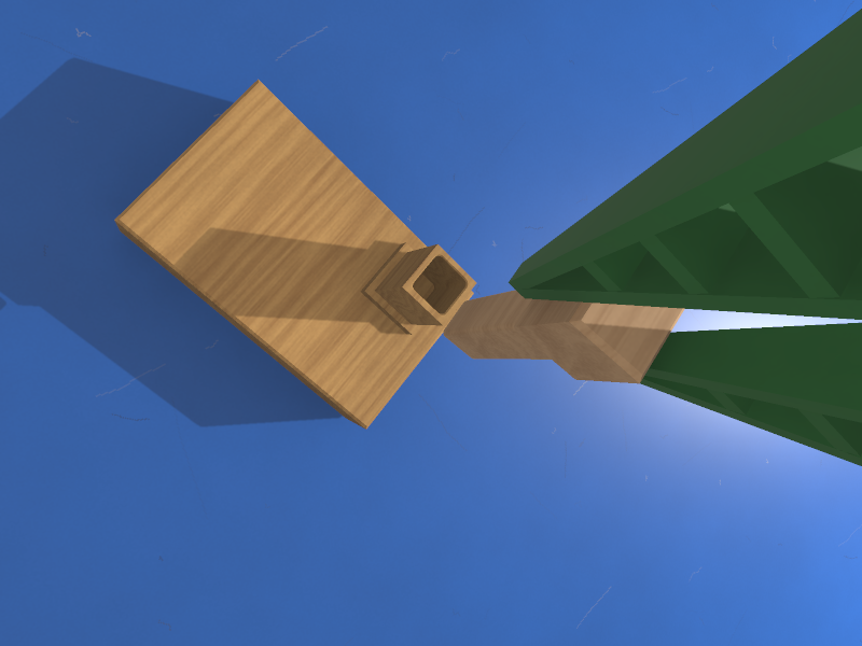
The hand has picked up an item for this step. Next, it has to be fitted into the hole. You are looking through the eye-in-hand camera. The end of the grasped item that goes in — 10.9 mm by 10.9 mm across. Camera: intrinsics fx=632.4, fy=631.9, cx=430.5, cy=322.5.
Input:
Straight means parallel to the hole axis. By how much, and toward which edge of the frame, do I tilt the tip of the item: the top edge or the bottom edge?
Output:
3° toward the top edge

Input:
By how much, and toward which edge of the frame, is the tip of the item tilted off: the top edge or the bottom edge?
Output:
3° toward the bottom edge

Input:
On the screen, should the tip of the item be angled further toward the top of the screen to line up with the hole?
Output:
Yes

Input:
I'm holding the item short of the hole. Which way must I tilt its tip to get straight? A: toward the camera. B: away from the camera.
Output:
A

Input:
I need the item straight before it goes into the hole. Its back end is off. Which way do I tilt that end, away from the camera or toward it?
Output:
Away from the camera.

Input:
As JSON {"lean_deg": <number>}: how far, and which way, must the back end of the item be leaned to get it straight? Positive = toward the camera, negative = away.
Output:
{"lean_deg": -3}

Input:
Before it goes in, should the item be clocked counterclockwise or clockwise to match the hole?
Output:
clockwise

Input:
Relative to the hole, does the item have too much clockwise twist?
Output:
No.

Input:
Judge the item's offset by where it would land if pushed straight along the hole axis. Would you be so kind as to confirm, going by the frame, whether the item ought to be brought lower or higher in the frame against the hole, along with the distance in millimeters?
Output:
Higher, 11.4 mm

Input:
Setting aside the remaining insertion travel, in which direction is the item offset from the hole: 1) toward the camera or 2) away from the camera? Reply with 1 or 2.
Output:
2
